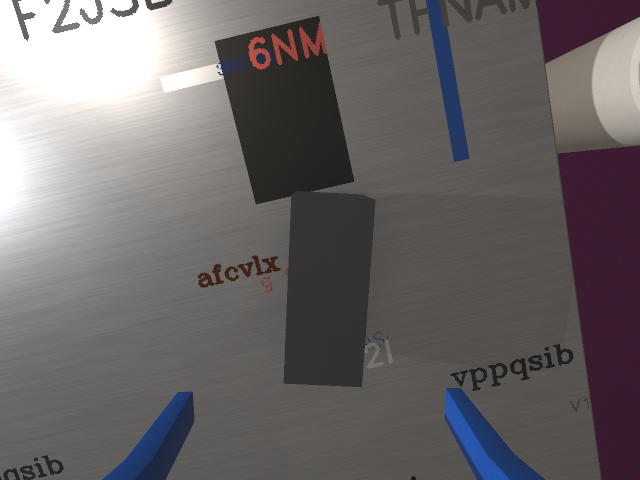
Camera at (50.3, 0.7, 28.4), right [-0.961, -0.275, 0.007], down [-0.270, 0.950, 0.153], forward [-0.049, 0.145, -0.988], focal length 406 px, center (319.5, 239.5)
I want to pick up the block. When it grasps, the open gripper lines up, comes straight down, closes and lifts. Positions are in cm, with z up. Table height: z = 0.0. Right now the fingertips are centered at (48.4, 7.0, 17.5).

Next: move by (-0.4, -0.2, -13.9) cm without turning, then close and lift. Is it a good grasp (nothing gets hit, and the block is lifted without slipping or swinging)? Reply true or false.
true

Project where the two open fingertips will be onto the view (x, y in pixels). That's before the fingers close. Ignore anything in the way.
(267, 281) and (383, 280)

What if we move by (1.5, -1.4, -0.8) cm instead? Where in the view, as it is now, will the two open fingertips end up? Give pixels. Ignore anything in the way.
(163, 337) and (403, 334)

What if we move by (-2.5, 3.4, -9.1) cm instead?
(276, 380) and (414, 378)

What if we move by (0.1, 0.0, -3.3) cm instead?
(218, 357) and (415, 354)

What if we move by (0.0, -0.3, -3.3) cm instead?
(222, 350) and (420, 347)

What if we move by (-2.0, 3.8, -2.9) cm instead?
(245, 467) and (438, 465)

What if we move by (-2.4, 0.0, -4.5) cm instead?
(285, 360) and (467, 357)
